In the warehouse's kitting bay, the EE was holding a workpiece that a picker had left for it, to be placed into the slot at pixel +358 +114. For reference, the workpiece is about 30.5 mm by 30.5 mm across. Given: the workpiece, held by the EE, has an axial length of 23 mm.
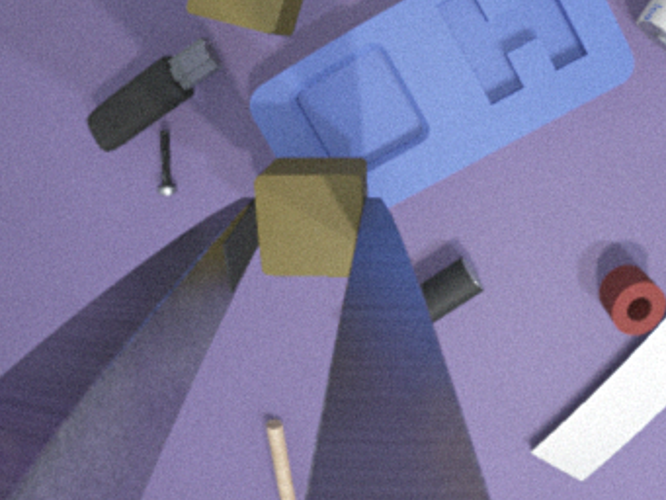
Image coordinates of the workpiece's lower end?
[320, 203]
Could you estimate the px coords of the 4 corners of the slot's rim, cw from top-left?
[291, 96], [376, 45], [426, 133], [340, 180]
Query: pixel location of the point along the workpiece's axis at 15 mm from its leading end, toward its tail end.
[313, 218]
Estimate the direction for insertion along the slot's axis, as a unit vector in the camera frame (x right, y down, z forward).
[0.05, -0.26, 0.96]
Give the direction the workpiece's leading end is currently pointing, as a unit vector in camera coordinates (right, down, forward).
[0.00, -0.30, 0.95]
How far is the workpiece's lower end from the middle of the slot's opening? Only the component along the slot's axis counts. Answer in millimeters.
Unclear when looking along the axis: probably 0 to 6 mm. A side view would help.
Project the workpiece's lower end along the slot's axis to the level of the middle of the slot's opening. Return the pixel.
[322, 200]
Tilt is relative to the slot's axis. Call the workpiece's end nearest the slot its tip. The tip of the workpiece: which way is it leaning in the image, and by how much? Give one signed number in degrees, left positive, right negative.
3°
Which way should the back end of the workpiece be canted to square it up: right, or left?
It should be canted left.
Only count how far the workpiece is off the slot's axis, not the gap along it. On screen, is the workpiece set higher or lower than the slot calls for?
lower
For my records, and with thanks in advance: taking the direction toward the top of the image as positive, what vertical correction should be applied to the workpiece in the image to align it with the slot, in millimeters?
+28.2 mm
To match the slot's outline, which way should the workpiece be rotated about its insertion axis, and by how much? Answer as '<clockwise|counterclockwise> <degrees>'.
counterclockwise 30
